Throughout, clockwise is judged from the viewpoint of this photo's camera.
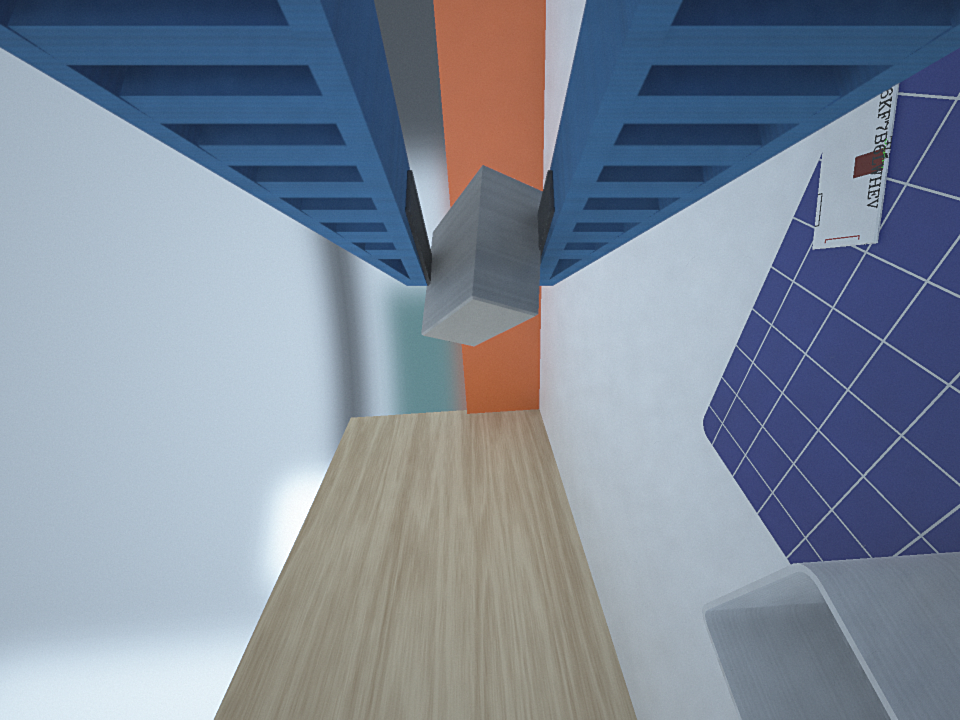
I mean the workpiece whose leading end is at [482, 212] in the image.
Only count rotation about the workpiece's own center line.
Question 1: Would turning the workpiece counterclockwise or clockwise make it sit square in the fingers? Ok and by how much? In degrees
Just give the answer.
Counterclockwise, 27°

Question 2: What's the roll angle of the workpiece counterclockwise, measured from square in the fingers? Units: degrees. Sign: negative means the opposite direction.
-27
